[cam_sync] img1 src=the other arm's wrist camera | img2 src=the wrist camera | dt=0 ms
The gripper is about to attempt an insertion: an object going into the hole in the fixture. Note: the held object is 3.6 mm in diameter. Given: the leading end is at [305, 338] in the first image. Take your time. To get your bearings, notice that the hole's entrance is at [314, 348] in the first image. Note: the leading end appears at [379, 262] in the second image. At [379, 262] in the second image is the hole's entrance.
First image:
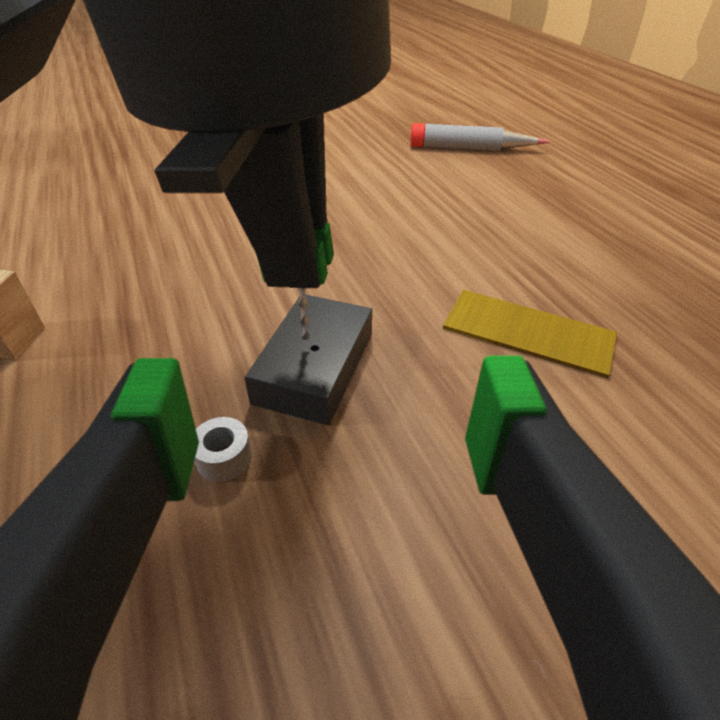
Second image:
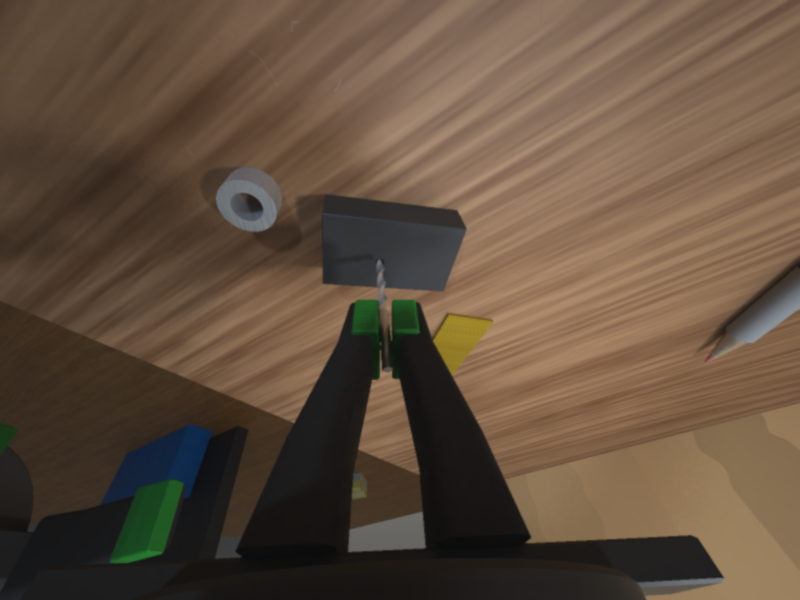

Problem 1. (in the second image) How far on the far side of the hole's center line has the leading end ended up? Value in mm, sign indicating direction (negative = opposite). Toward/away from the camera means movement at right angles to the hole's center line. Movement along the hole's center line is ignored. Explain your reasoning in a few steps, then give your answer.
The second image: leading end at [379, 262], hole at [379, 262]
The first image: leading end at [305, 338], hole at [314, 348]
Let g be the gap along the axis, d the offset away from the second image's camera, and s the offset to the right in the second image
s ≈ 0.1 mm
In the second image it looks 0.1 mm out along the axis: 0.6 g + 0.8 d = 0.1
In the first image it looks 4.3 mm out along the axis: 0.74 g - 0.15 d + 0.66 s = 4.3
Solving: g = 5.0 mm, d = -3.6 mm
Final answer: -3.6
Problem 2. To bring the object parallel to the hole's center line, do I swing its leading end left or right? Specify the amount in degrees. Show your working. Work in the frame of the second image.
Leading end at [379, 262]
50 mm back along its center line: [387, 363]
If it were straight, that would be at [389, 363]
The difference has a component of 1.7 px left
At about 3.33 px/mm, that's 1.7 / 3.33 = 0.5 mm
Its back end leans asin(0.5 / 50) = 1° that way, so its leading end points right
Final answer: left, 1 degree
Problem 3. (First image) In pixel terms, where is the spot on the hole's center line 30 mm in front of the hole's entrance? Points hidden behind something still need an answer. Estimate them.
[310, 290]
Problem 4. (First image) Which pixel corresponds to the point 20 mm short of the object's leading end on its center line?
[302, 300]
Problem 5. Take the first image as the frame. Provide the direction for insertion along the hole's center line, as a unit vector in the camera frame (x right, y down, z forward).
[-0.01, 0.72, 0.69]
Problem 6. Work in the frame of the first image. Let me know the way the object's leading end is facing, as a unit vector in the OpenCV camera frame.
[-0.01, 0.72, 0.70]
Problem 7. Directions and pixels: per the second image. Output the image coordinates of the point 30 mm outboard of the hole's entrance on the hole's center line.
[384, 311]
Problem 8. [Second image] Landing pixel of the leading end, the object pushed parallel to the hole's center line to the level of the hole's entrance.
[379, 255]
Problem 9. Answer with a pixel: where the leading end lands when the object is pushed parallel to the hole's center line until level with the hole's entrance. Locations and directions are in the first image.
[306, 347]
